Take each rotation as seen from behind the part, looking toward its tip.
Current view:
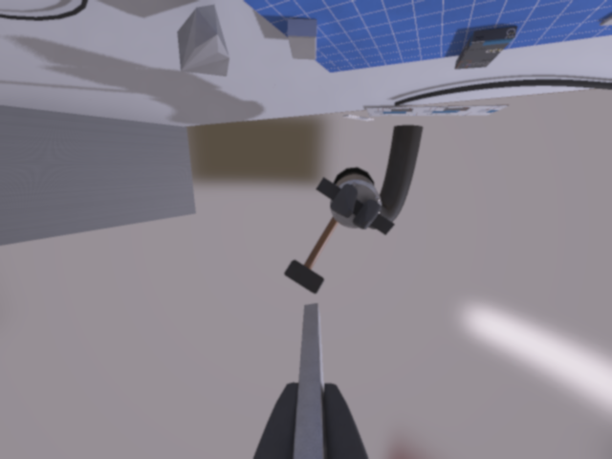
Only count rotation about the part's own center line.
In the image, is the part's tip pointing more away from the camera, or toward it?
away

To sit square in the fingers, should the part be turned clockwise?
yes

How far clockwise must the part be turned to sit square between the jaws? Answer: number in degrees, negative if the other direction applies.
11
